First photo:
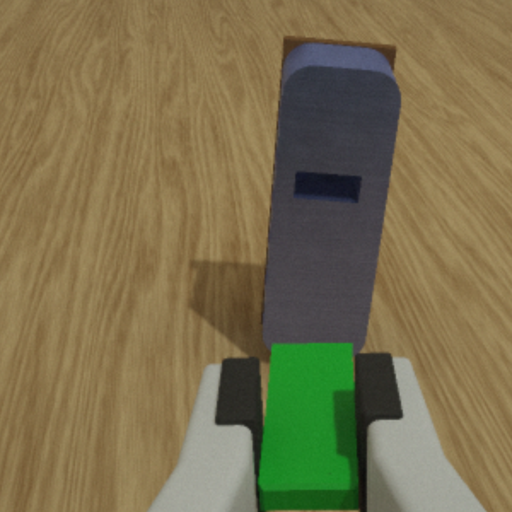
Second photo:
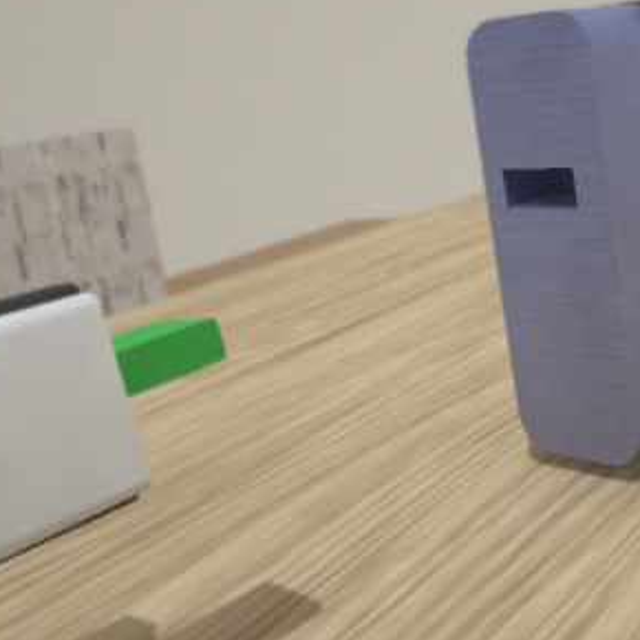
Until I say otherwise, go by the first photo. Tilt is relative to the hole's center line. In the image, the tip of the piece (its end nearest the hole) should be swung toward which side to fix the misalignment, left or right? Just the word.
left
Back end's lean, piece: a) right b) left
b
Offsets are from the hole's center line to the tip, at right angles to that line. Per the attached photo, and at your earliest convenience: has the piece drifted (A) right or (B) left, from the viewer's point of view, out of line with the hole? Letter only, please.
B
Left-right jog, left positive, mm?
-6.2 mm
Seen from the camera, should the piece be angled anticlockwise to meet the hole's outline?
No
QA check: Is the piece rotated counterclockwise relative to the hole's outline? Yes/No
Yes
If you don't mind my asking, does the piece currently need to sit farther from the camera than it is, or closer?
closer
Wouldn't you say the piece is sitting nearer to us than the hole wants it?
No
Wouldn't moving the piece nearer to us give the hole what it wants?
Yes
